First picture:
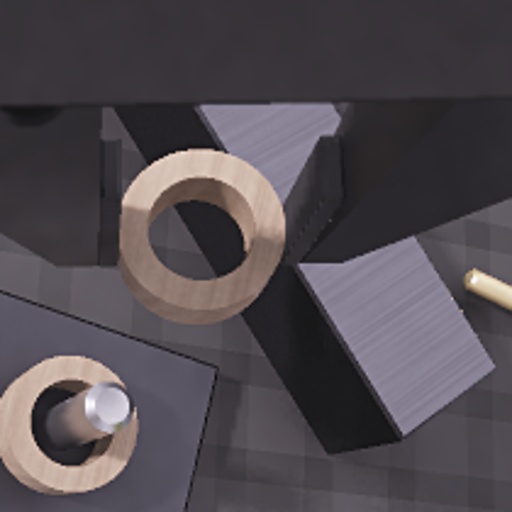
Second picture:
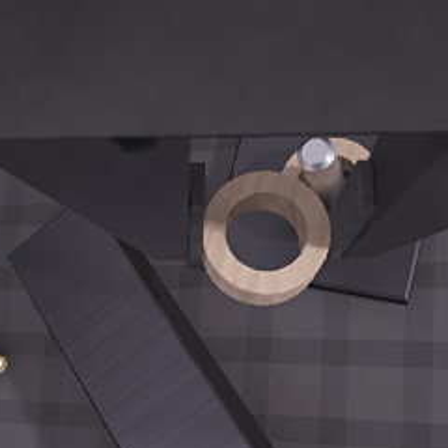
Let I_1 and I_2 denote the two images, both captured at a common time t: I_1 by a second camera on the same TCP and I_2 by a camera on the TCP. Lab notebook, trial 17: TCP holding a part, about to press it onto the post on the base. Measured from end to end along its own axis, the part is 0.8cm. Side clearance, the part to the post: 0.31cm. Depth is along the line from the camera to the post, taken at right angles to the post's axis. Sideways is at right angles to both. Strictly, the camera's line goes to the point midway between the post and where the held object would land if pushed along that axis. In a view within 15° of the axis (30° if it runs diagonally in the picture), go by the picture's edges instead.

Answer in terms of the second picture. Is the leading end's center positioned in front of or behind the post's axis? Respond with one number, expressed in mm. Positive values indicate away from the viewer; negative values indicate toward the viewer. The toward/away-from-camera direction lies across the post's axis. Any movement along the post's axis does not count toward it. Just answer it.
-14.3

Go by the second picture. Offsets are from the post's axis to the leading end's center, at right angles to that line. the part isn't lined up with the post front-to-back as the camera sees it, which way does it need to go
back, away from the camera
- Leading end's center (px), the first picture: (194, 248)
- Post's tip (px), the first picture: (112, 405)
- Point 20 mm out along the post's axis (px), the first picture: (170, 379)
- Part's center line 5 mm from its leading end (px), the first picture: (198, 236)
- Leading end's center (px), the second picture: (260, 247)
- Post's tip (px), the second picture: (314, 151)
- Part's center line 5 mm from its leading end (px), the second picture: (264, 237)
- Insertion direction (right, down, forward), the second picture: [0.34, 0.17, 0.92]
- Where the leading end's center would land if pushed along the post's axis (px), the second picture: (271, 260)
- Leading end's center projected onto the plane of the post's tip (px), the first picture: (168, 267)
